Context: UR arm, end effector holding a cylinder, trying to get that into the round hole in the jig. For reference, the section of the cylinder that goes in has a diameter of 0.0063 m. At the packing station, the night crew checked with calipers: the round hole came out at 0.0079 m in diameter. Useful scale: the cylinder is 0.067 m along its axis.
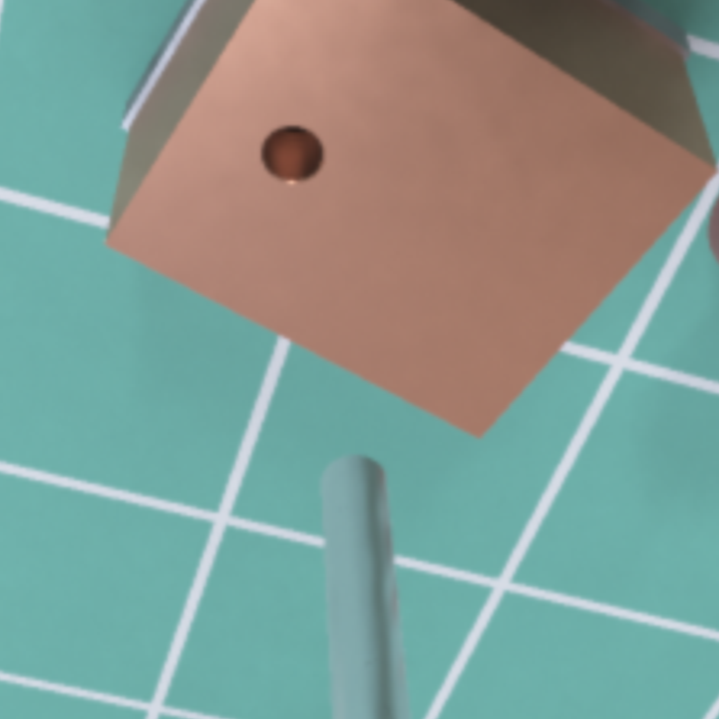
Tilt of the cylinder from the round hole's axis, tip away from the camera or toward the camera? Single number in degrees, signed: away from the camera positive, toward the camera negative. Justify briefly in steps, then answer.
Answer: If it were straight, the cylinder would be seen about 41° from end-on
It's seen about 36° from end-on
Its tail end leans 41 - 36 = 5° toward the camera, so its tip points away from the camera
Answer: 5

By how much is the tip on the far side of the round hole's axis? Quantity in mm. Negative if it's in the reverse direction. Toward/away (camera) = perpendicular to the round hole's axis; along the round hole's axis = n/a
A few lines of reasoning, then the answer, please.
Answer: Tip at (353, 482), round hole at (292, 154)
Gap along the axis ≈ 72.1 mm
Pushed straight in, it lands at (356, 117)
Its miss has a component of 40.3 px toward the camera
Scale that way ≈ 7.0 px/mm
Offset = 40.3 / 7.0 = 5.8 mm
Answer: -5.8

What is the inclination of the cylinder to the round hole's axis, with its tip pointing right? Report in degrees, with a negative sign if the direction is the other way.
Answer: -3
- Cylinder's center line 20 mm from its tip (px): (363, 618)
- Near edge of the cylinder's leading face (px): (355, 455)
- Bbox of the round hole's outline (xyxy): [263, 127, 322, 181]
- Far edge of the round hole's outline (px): (292, 181)
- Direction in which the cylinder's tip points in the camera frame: [-0.05, -0.62, 0.78]
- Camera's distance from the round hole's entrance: 21.7 cm
